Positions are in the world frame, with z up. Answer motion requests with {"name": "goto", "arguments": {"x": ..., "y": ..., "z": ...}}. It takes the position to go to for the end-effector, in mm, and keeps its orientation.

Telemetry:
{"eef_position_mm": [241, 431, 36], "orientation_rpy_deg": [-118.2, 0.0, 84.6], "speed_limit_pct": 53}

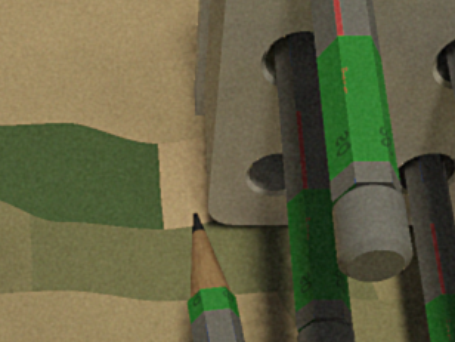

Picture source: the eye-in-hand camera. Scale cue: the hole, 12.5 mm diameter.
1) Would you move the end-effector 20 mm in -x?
{"name": "goto", "arguments": {"x": 221, "y": 431, "z": 36}}
